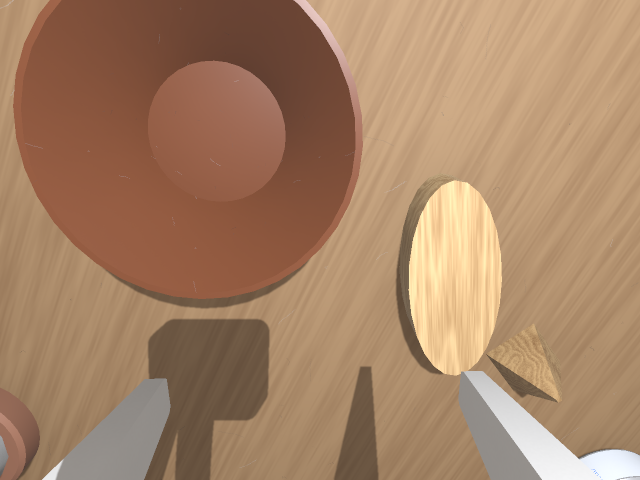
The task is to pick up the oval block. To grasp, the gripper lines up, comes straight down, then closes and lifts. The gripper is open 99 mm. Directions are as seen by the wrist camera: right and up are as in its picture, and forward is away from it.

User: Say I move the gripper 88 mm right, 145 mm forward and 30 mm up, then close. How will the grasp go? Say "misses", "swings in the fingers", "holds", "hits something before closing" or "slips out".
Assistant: holds
